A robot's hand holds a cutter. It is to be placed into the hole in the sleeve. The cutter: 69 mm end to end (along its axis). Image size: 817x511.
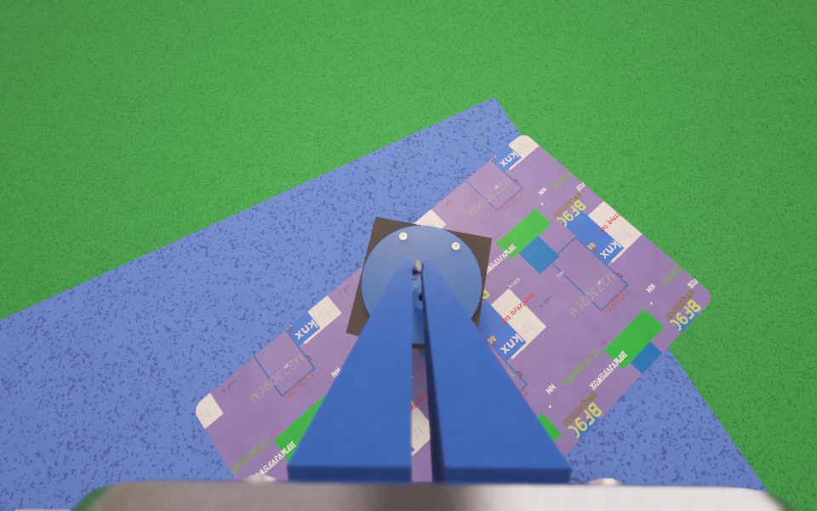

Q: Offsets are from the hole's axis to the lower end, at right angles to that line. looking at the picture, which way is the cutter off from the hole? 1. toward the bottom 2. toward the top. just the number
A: 2
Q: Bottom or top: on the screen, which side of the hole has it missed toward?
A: top
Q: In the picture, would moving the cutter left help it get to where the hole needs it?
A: No
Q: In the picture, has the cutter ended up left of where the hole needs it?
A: Yes
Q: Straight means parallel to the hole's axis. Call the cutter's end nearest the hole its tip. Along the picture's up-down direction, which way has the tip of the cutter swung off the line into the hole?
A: Upward
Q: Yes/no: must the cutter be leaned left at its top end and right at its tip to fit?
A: yes
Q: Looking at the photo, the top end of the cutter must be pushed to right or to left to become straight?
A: left
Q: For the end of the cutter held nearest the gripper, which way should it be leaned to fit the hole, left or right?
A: left
